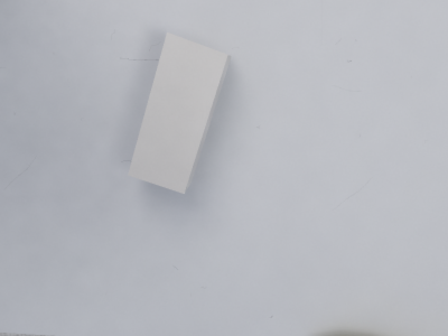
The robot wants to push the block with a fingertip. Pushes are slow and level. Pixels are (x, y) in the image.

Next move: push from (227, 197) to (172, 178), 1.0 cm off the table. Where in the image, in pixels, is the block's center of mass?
(180, 114)

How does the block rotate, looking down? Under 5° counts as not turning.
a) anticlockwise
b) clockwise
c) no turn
b
